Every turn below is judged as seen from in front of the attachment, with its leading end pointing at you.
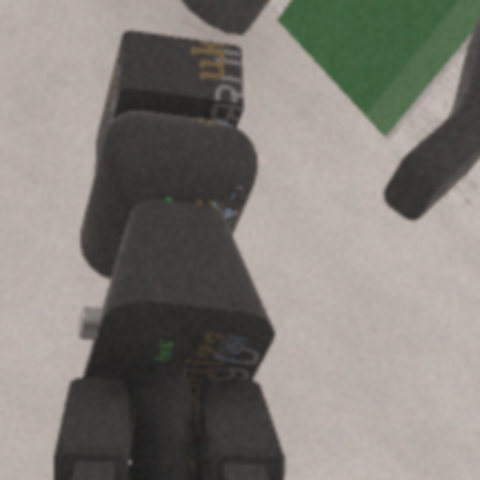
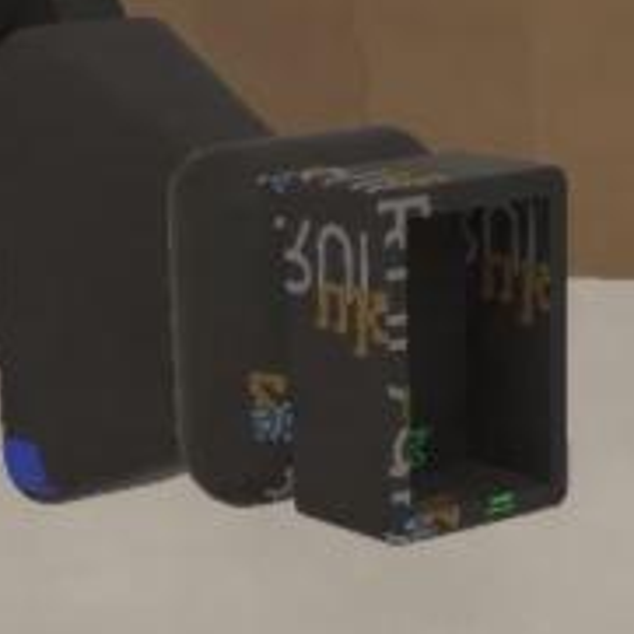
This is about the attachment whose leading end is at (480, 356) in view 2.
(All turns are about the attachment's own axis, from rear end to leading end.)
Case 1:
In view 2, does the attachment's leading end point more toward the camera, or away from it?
toward
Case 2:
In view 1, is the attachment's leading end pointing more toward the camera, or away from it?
away
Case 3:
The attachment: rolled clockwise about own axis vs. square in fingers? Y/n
no
